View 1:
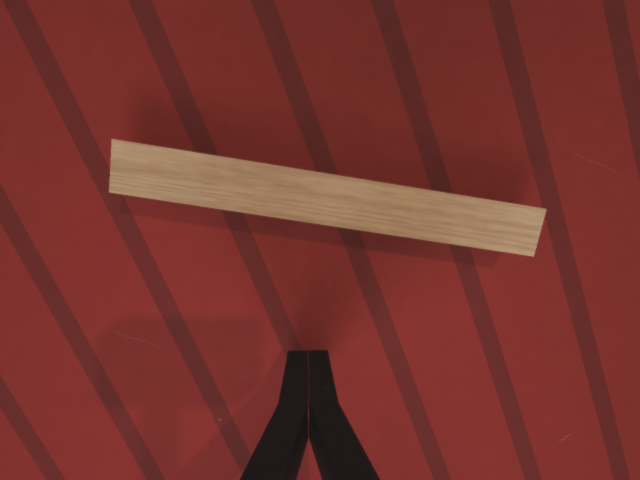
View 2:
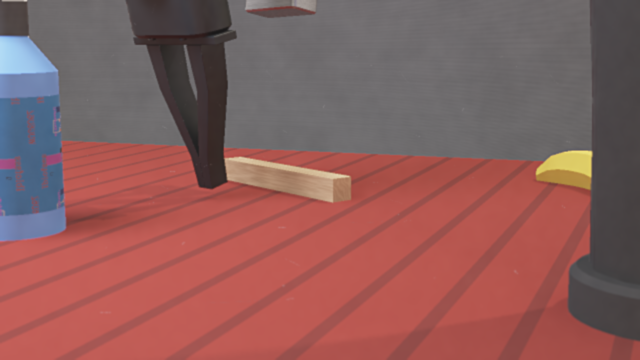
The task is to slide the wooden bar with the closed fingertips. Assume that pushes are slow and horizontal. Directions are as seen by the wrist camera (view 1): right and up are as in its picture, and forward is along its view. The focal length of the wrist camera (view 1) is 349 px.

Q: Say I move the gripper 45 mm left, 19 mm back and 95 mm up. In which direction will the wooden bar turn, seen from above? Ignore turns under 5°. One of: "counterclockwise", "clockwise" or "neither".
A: clockwise

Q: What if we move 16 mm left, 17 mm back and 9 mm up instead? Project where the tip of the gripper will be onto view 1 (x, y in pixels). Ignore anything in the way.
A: (259, 359)
